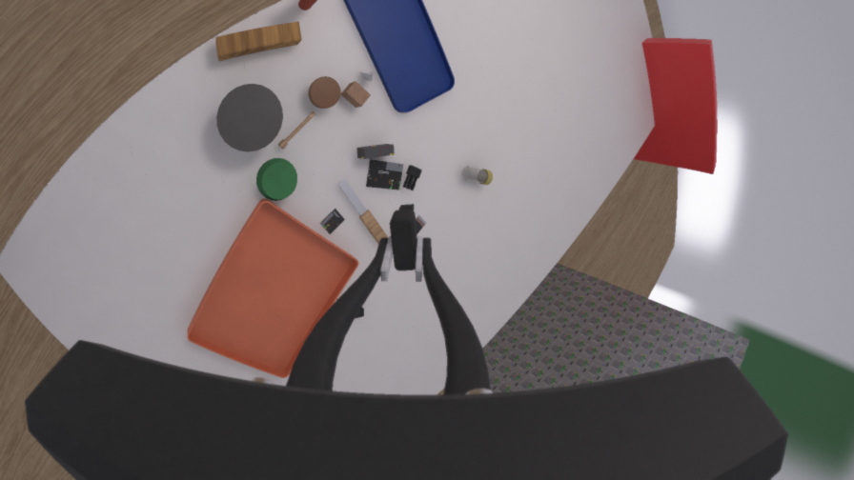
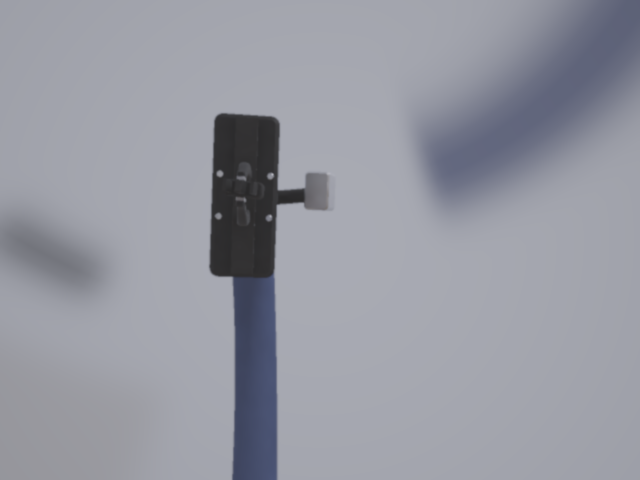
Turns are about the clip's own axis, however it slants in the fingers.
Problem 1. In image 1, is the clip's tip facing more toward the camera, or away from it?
Away
